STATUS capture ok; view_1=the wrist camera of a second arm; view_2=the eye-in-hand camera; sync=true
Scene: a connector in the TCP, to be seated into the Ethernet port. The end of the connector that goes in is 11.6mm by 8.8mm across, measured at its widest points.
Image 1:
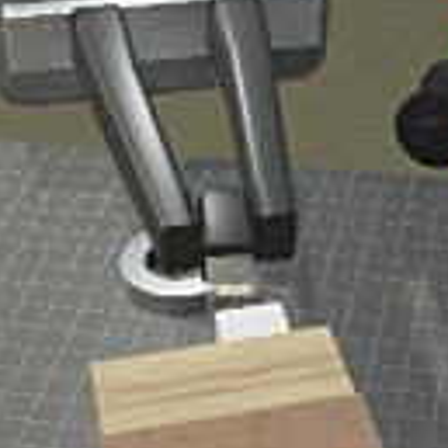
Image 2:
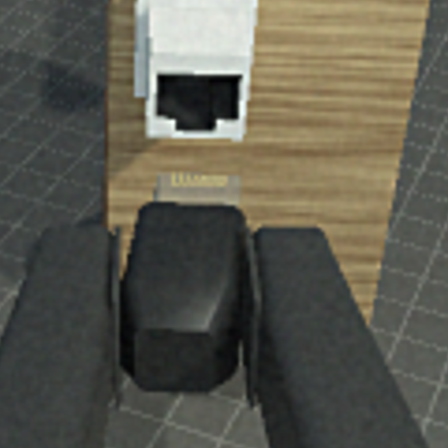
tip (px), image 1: (235, 305)
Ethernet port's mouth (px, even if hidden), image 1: (248, 332)
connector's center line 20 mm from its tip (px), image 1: (228, 252)
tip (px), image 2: (199, 194)
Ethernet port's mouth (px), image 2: (197, 96)
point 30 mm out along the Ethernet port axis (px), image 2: (206, 206)
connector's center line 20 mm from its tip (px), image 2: (188, 266)
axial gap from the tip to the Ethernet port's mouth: 18 mm
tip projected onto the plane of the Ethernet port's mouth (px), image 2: (194, 130)
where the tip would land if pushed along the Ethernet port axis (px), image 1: (249, 351)
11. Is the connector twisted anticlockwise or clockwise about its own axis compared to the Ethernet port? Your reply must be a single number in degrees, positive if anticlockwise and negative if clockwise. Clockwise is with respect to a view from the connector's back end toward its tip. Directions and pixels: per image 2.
3.2
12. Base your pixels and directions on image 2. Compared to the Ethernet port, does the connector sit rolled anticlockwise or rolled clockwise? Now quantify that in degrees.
3.2° anticlockwise
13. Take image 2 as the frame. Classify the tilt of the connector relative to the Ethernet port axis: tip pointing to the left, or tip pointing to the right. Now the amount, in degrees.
5.8° right
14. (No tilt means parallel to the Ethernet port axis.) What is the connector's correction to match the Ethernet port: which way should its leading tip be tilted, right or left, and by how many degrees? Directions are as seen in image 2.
Left, 5.8 degrees
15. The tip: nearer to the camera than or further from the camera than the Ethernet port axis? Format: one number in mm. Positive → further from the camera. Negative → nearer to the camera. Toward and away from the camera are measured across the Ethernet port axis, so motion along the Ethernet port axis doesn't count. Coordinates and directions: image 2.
6
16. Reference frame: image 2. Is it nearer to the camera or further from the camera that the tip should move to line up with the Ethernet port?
nearer
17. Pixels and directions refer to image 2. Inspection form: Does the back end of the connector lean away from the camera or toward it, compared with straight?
The back end leans 6.1° toward the camera.
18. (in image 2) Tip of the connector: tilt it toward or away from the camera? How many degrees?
Toward, 6.1°
